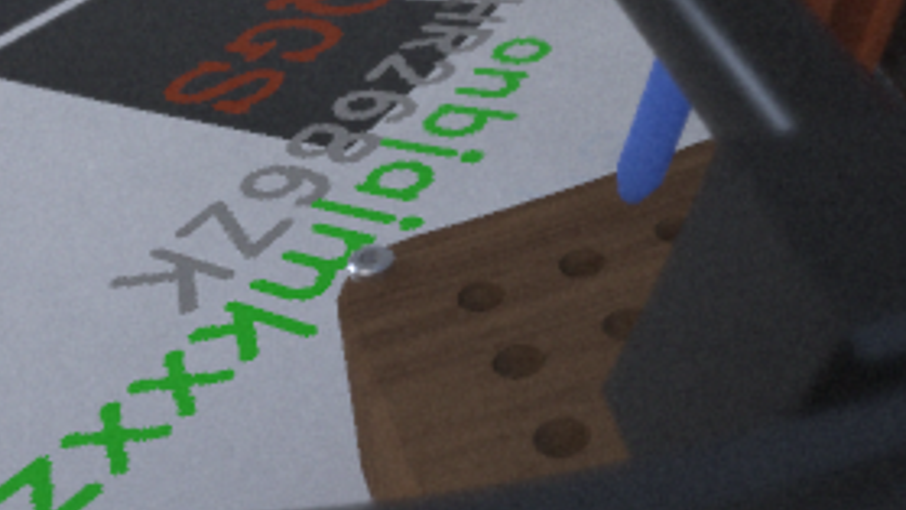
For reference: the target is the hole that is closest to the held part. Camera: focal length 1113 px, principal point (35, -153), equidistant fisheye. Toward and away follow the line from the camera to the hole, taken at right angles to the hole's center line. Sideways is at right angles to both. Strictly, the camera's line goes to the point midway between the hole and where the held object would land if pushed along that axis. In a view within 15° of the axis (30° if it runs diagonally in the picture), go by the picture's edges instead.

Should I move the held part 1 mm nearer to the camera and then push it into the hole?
Not yet. That move goes the wrong way. Swing the held part's upper end 19° to the left and 8° further from the camera, pivoting on its leading end. Shift the held part 1 mm further from the camera. Then push it straight in.
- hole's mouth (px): (627, 323)
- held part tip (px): (630, 195)
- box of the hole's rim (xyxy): [601, 307, 653, 340]
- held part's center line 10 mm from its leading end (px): (662, 112)
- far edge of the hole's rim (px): (627, 307)
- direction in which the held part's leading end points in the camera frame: [0.01, 0.90, 0.44]
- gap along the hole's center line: 16 mm
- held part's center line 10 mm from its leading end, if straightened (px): (627, 103)
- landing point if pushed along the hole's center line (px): (631, 327)
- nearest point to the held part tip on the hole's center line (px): (626, 191)
